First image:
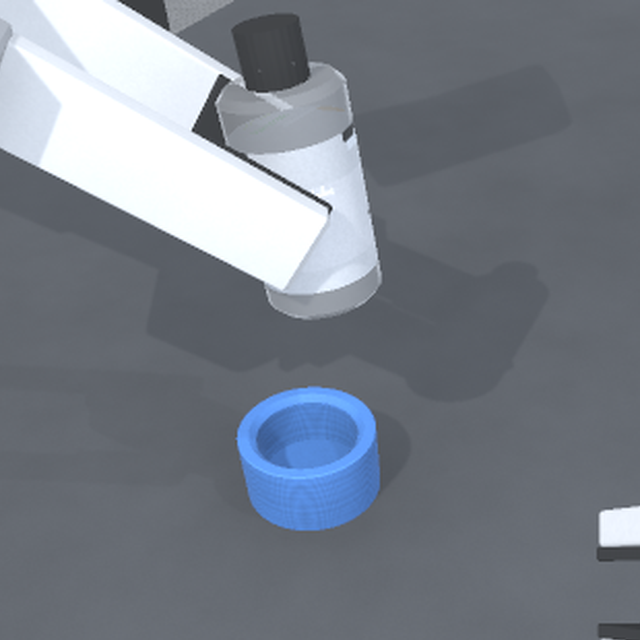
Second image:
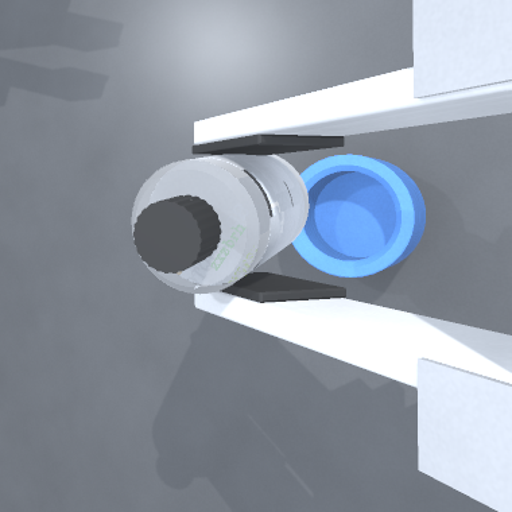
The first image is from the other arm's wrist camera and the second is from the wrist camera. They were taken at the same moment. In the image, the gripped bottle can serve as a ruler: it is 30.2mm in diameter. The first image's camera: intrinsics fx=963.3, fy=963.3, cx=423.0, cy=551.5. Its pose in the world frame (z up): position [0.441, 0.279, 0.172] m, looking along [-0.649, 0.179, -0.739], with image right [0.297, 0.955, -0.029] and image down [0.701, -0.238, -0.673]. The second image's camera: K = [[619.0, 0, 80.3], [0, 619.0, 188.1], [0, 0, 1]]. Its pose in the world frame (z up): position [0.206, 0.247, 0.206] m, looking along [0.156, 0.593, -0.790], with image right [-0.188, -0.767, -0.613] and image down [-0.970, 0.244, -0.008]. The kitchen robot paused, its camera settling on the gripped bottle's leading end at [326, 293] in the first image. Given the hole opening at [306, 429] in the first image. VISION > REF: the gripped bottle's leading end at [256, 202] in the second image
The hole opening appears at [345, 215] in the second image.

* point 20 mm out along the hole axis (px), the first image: [298, 377]
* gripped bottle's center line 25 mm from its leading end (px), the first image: [305, 201]
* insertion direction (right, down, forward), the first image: [0.03, 0.67, 0.74]
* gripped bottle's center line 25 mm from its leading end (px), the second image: [229, 212]
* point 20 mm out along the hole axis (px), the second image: [327, 217]
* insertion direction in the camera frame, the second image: [0.61, 0.01, 0.79]
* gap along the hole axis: 5.04 cm
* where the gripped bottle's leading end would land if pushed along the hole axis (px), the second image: [311, 200]
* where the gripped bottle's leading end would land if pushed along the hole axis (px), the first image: [343, 438]
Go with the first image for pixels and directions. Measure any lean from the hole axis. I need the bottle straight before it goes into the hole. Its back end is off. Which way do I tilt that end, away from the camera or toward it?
Toward the camera.
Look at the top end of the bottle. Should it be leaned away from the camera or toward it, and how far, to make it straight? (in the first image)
Toward the camera, 6 degrees
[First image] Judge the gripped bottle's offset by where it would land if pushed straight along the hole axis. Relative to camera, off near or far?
Near
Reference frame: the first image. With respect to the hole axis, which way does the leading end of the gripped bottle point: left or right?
right
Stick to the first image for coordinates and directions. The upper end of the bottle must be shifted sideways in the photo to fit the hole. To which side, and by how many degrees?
Right, 5°
